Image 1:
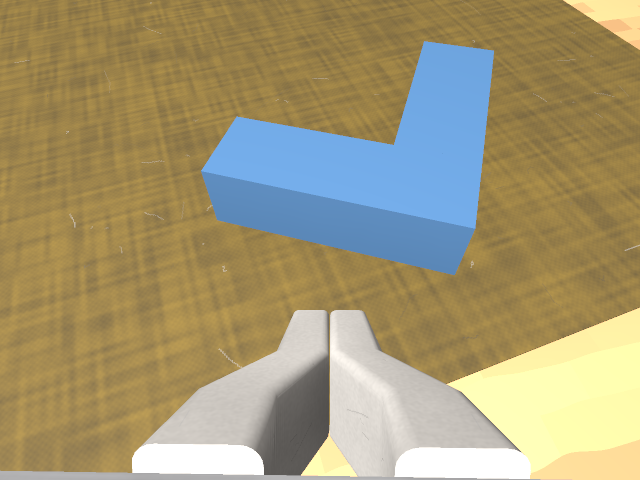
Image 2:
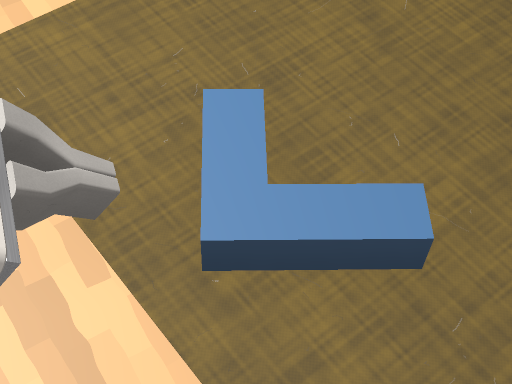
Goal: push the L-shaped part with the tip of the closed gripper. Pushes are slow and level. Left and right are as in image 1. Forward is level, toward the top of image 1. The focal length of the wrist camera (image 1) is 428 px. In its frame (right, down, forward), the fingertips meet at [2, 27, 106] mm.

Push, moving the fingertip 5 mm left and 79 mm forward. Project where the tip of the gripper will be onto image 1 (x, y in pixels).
[311, 140]

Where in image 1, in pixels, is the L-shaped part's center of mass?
[389, 157]

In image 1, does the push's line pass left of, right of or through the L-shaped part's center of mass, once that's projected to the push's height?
Left of it

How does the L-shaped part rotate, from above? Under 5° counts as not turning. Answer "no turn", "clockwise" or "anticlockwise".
clockwise
